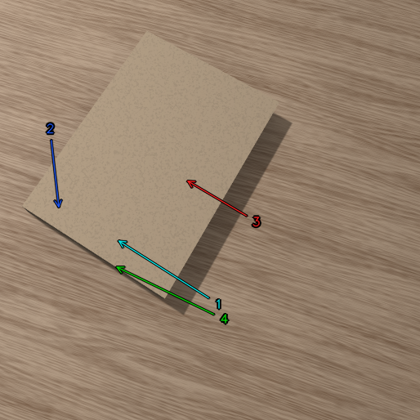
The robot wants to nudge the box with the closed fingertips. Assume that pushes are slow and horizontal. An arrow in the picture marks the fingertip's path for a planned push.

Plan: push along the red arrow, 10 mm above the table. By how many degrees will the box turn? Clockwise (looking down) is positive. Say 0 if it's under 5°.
0
